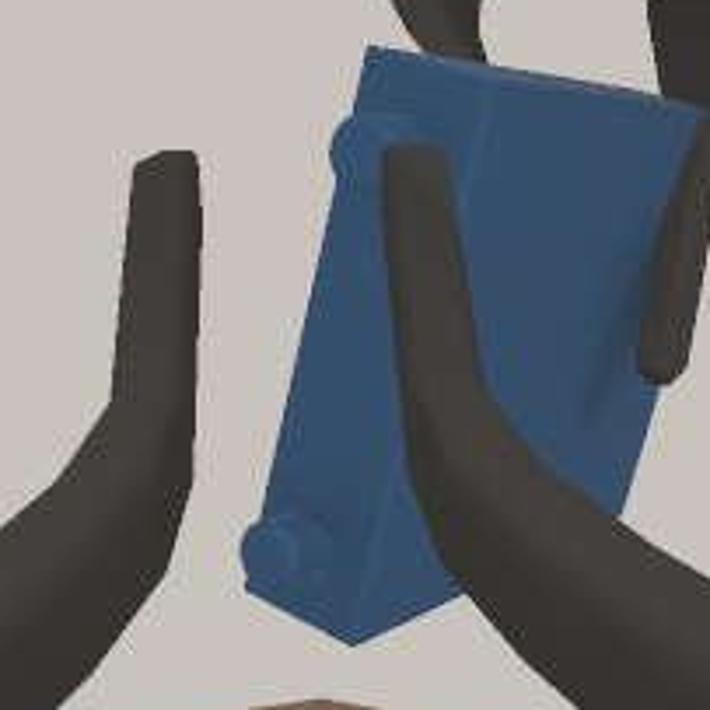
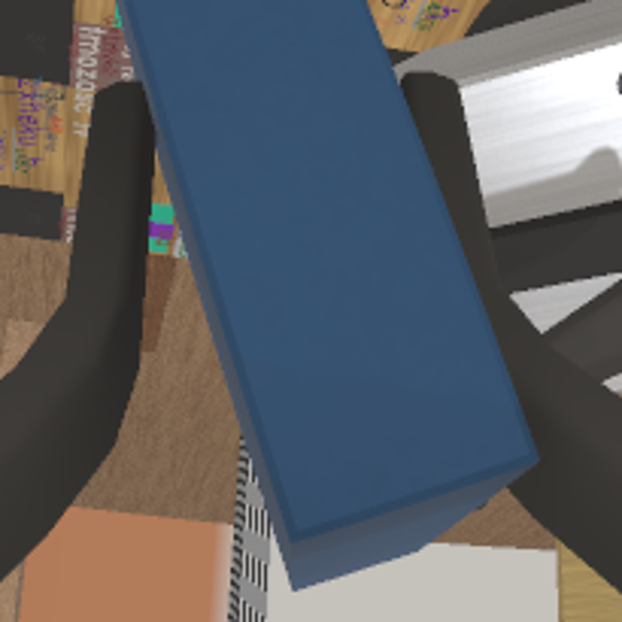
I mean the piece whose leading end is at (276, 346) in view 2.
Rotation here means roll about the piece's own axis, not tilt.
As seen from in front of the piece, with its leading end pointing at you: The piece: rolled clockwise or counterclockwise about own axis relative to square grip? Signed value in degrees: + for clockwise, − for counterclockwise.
+16
